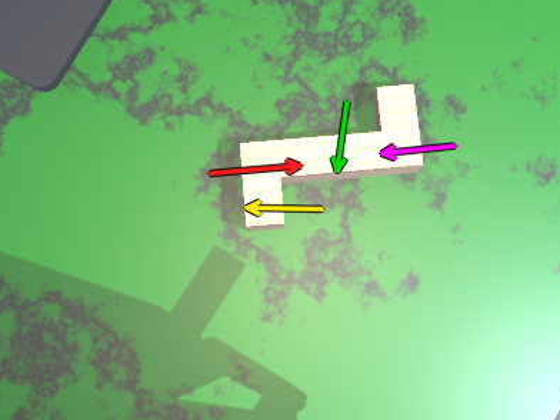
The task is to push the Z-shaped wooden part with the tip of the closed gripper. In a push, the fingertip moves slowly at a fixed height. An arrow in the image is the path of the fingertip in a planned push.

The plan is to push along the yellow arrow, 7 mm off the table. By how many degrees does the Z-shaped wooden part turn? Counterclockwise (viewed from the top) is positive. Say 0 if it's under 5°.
-17
